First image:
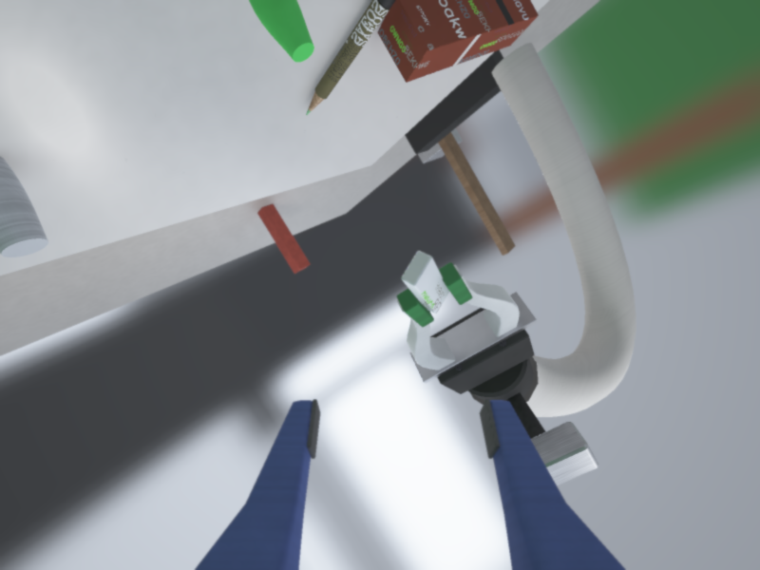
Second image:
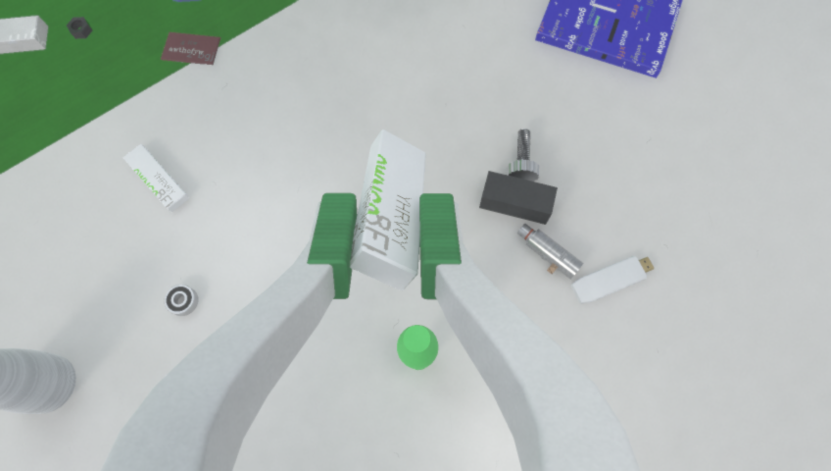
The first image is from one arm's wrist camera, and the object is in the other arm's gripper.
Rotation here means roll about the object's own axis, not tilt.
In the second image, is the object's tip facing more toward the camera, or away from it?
away

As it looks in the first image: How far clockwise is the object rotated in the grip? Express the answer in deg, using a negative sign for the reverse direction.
-31

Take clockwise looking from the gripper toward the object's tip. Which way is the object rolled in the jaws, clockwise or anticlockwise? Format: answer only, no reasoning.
clockwise
